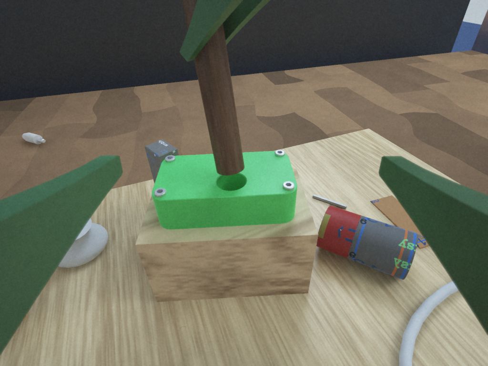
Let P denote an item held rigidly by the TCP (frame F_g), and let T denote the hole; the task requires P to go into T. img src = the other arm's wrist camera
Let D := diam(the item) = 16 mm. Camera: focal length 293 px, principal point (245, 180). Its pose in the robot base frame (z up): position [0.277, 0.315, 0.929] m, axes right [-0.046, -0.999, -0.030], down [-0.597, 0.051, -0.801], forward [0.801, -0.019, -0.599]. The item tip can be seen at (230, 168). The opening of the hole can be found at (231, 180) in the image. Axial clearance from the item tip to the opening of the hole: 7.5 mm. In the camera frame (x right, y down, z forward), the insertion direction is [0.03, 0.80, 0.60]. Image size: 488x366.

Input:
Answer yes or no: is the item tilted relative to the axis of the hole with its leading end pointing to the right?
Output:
yes

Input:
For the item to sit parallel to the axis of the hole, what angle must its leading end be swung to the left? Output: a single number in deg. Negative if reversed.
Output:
5

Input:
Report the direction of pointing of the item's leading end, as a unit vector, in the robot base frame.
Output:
[-0.16, -0.10, -0.98]

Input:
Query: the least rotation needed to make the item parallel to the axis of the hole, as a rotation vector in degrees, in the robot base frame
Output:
[6, -9, 0]

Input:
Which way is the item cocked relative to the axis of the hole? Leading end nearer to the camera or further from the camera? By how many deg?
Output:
9 degrees nearer

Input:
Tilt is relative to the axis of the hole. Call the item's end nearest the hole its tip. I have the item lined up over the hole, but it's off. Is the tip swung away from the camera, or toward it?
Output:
Toward the camera.

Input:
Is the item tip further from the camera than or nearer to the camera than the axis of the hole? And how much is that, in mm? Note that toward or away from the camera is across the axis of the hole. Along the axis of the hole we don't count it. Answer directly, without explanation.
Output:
1 mm further

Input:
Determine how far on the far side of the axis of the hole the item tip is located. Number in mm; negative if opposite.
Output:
1

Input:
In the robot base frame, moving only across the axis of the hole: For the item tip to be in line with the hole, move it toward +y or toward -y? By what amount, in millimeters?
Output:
0 mm

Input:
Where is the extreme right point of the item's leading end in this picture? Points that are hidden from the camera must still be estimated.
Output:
(244, 166)

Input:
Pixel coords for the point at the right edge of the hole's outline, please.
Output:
(246, 179)

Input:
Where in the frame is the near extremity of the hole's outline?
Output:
(231, 190)

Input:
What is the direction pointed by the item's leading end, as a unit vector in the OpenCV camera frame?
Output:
[0.13, 0.88, 0.47]

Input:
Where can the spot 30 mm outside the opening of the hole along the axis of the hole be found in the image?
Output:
(227, 134)

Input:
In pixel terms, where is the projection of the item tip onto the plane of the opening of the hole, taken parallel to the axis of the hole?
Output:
(231, 179)
